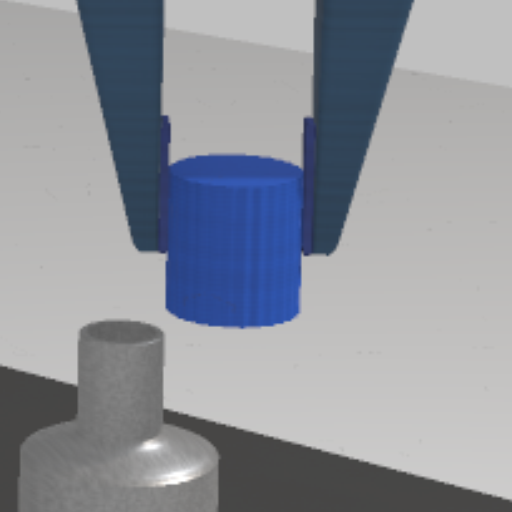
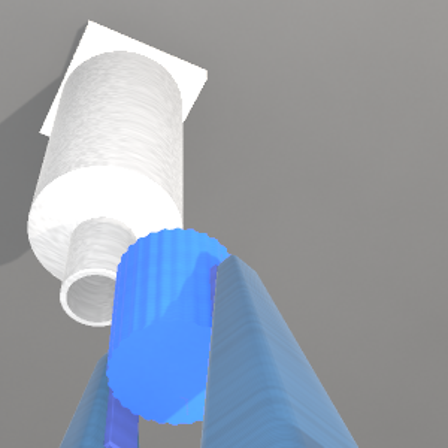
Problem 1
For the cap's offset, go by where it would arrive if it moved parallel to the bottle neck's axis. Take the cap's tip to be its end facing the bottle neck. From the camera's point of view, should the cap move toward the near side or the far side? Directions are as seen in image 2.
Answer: Toward the far side.
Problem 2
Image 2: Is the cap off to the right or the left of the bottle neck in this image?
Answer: The right
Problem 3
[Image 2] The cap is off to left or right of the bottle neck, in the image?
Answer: Right
